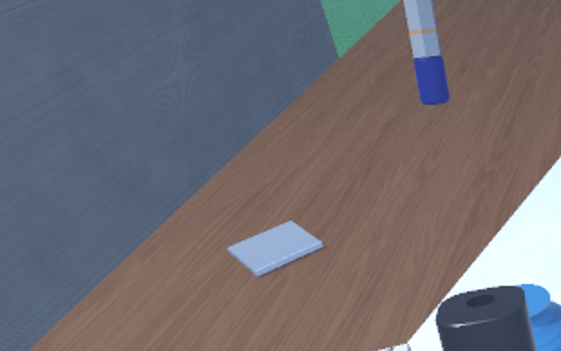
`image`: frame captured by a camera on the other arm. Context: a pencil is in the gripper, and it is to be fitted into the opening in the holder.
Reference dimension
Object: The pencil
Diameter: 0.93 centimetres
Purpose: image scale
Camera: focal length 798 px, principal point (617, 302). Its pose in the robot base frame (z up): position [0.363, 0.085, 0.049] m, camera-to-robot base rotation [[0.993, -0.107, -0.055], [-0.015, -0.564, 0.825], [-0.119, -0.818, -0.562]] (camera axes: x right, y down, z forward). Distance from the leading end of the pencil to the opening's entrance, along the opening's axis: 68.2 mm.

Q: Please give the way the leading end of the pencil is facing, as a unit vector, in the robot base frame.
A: [-0.03, -0.22, -0.97]
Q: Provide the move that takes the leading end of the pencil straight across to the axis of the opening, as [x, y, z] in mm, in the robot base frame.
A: [0.1, -1.3, 0.3]
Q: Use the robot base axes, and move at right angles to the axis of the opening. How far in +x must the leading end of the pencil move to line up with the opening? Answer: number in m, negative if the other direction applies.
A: 0.000
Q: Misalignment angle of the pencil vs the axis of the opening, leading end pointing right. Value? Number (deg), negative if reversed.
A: -3.2
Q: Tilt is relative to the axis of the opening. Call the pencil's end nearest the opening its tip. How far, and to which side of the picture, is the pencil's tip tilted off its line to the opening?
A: 3.2° to the left
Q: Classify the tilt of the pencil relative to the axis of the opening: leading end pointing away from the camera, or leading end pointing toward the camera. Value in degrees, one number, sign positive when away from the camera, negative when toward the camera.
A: -0.2
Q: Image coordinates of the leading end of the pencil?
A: (435, 103)
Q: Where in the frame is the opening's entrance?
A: (480, 300)
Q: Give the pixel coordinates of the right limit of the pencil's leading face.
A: (447, 101)
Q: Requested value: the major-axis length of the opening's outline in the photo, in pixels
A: 31 px
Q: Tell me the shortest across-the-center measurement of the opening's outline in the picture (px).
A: 11 px
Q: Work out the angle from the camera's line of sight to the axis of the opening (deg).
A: 69.7 degrees
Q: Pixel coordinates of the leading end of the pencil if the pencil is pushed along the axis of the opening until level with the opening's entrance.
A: (480, 299)
